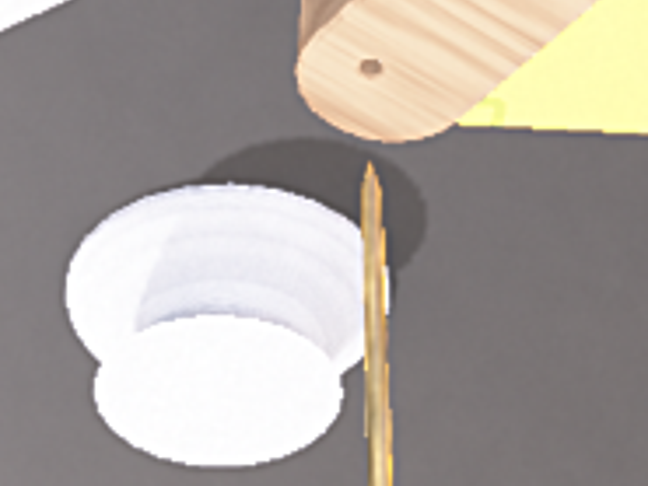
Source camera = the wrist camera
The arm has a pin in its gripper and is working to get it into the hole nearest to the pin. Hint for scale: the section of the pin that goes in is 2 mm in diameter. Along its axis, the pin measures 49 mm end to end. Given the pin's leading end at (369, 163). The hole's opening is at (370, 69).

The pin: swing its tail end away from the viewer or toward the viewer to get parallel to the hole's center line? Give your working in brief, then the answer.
Tip at (369, 163)
20 mm back along its center line: (376, 371)
If it were straight, that would be at (367, 355)
The difference has a component of 18.4 px away from the viewer
At about 7.04 px/mm, that's 18.4 / 7.04 = 2.6 mm
Its tail end leans asin(2.6 / 20) = 7° that way, so its tip points toward the viewer
Final answer: Toward
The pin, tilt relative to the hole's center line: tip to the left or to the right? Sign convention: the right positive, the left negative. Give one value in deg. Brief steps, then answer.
Tip at (369, 163)
20 mm back along its center line: (376, 371)
If it were straight, that would be at (367, 355)
The difference has a component of 9.4 px to the right
At about 11.35 px/mm, that's 9.4 / 11.35 = 0.8 mm
Its tail end leans asin(0.8 / 20) = 2° that way, so its tip points to the left
Final answer: -2
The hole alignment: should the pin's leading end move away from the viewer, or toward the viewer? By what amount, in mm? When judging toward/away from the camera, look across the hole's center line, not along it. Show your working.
Tip at (369, 163), hole at (370, 69)
Gap along the axis ≈ 11.7 mm
Pushed straight in, it lands at (371, 72)
Its miss has a component of 2.9 px away from the viewer
Scale that way ≈ 6.68 px/mm
Offset = 2.9 / 6.68 = 0.4 mm
Final answer: 0.4 mm toward
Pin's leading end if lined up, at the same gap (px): (369, 160)
